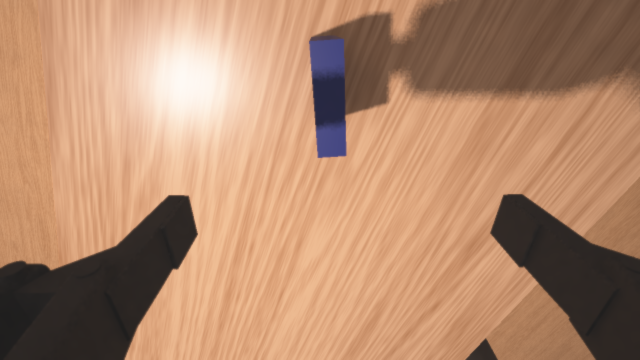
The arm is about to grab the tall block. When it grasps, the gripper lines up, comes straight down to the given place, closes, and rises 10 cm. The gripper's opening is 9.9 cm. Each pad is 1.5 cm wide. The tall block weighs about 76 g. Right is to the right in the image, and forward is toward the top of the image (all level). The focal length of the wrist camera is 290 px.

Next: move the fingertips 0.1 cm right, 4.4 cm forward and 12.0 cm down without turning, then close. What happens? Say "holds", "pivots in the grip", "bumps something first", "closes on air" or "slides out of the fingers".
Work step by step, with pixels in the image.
Open fingertips: [252, 46] and [410, 47]
Their height above the table: 3.9 cm
Way in: clear.
The fingers overlap it by 4.3 cm from their tips.
Width at the pads: 1.6 cm
Once gripped, the pads press on it head-on.
Weight: about 76 g
Center of mass: [326, 89], 2.7 cm horizontally from the middle of where it's gripped
The pads can hold that.
Answer: holds
